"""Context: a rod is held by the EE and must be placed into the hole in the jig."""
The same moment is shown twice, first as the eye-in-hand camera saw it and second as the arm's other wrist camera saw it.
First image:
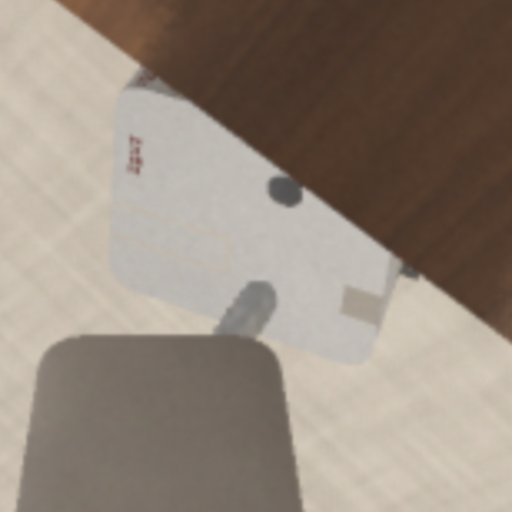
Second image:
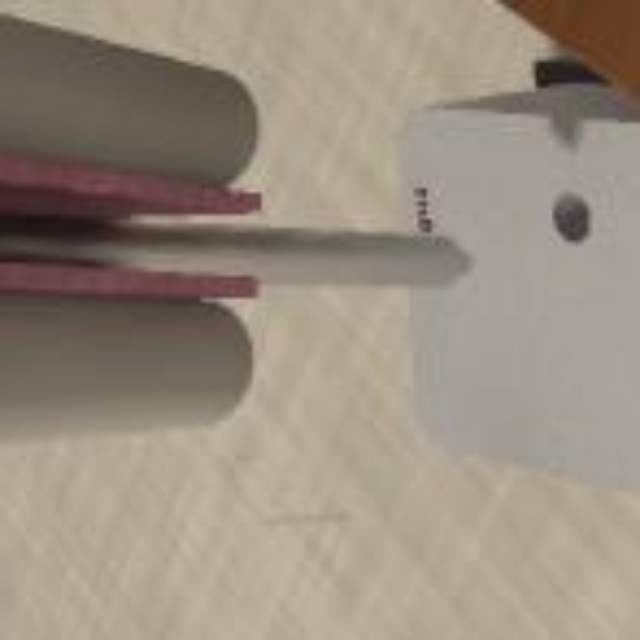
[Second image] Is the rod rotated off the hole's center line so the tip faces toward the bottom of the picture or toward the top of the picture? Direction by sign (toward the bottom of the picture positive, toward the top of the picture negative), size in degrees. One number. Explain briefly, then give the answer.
Tip at (466, 263)
30 mm back along its center line: (93, 249)
If it were straight, that would be at (105, 357)
The difference has a component of 107.3 px toward the top of the picture
At about 16.01 px/mm, that's 107.3 / 16.01 = 6.7 mm
Its rear end leans asin(6.7 / 30) = 13° that way, so its tip points toward the bottom of the picture
Answer: 13
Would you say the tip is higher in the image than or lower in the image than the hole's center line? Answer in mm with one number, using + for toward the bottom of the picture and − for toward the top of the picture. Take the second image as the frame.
1.4
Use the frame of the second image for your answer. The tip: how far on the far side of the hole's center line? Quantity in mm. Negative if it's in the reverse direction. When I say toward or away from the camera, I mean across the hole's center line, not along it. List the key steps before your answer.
The second image: tip at (466, 263), hole at (571, 217)
The first image: tip at (267, 287), hole at (284, 191)
Let g be the gap along the axis, d the offset away from the second image's camera, and s the offset downward in the second image
s ≈ 1.4 mm
In the second image it looks 8.6 mm out along the axis: 0.72 g + 0.7 d = 8.6
In the first image it looks 2.6 mm across the axis (right is positive): -0.87 d + 0.49 s = 2.6
Solving: g = 14.1 mm, d = -2.2 mm
Answer: -2.2
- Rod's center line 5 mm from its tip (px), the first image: (251, 310)
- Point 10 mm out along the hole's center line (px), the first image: (257, 248)
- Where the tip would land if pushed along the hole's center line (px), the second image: (594, 229)
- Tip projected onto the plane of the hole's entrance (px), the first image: (305, 203)
